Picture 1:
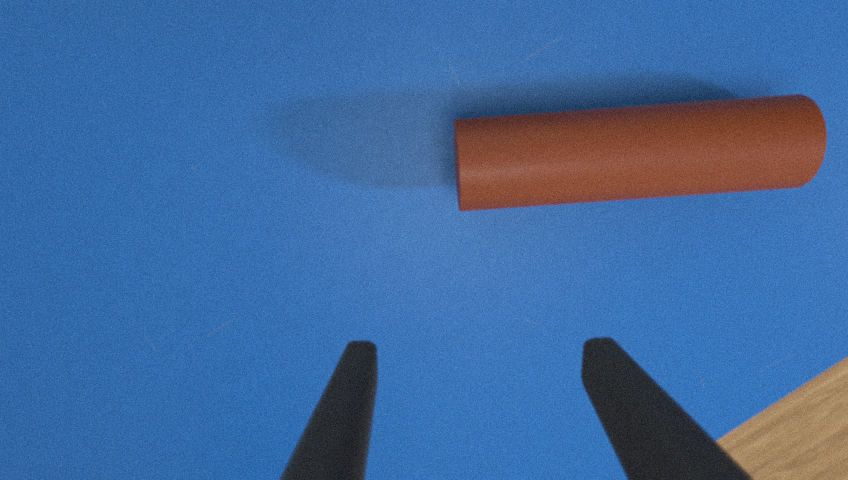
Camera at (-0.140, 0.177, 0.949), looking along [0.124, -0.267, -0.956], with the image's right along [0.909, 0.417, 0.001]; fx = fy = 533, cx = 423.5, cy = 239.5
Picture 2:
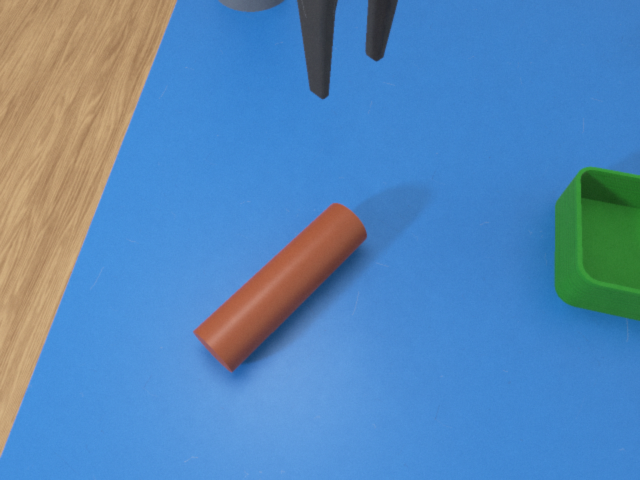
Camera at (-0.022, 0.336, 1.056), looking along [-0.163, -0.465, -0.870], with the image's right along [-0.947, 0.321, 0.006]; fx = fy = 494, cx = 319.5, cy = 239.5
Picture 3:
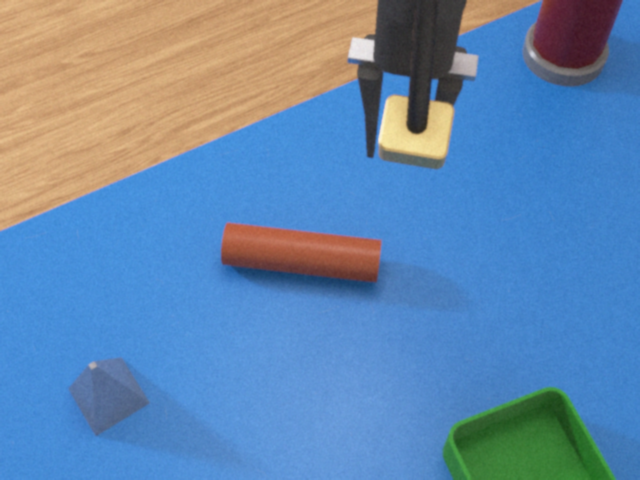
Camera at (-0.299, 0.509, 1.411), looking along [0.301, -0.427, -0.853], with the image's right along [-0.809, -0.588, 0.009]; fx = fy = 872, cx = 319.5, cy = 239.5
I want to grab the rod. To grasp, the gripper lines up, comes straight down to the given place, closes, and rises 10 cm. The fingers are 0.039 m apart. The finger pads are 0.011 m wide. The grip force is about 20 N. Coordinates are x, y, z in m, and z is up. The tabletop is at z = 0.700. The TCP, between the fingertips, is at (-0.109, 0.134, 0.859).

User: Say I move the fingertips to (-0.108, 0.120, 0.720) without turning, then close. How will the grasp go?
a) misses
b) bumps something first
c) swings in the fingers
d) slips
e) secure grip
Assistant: a

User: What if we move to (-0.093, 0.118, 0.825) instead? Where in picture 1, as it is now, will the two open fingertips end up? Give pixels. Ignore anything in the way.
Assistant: (421, 368) and (569, 366)

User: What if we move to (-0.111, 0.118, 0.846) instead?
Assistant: (345, 387) and (522, 385)

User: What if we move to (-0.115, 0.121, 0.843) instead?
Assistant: (337, 360) and (511, 358)

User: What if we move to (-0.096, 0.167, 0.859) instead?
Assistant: (518, 238) and (738, 235)

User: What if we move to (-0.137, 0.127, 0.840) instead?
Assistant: (253, 296) and (430, 294)

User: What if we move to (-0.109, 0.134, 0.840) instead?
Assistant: (385, 320) and (559, 318)

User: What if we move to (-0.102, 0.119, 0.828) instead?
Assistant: (389, 358) and (542, 356)
